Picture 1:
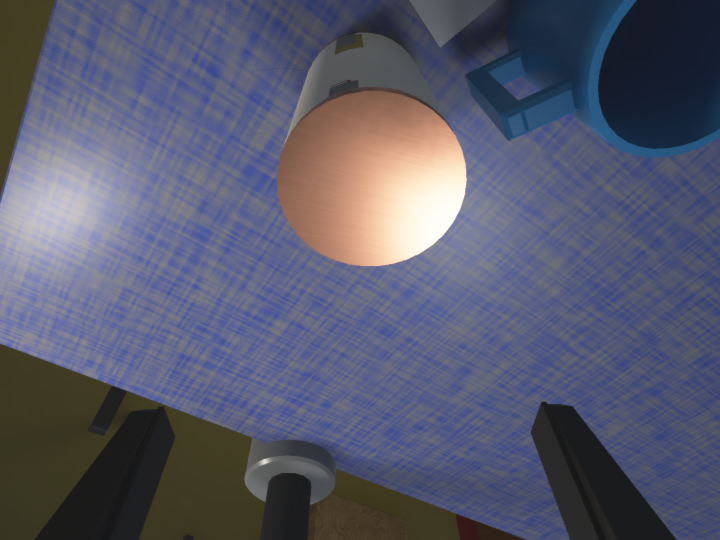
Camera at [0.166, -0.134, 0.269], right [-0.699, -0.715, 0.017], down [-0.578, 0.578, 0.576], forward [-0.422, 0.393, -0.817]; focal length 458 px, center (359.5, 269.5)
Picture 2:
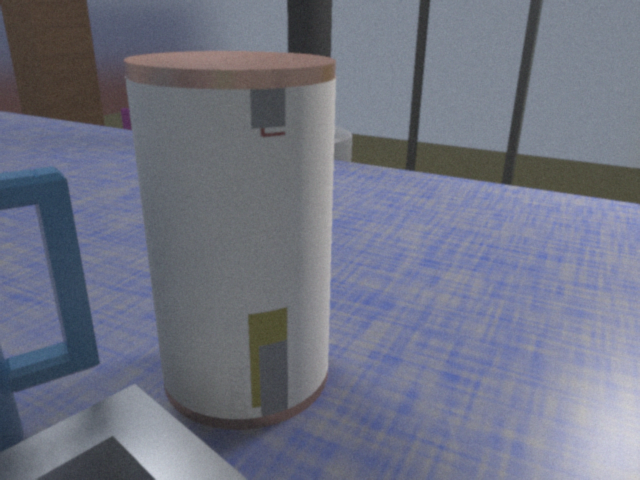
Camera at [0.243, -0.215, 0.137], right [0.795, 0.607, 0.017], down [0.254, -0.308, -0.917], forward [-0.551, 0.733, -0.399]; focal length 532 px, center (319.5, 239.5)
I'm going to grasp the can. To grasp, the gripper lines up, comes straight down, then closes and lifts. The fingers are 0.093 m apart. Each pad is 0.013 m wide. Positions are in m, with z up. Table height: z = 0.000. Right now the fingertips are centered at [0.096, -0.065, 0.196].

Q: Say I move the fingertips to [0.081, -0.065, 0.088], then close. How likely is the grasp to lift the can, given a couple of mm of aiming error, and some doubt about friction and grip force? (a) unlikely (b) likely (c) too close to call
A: a

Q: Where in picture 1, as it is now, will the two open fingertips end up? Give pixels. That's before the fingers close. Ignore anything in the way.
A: [274, 237] and [475, 236]

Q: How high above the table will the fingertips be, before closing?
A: 0.088 m

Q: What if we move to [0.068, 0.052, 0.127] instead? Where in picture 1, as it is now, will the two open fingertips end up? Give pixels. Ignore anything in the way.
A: [135, 435] and [320, 432]

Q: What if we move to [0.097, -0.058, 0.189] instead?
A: [161, 411] and [503, 407]

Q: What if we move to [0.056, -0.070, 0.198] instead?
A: [303, 481] and [629, 476]

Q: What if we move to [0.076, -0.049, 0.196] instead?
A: [201, 477] and [525, 472]
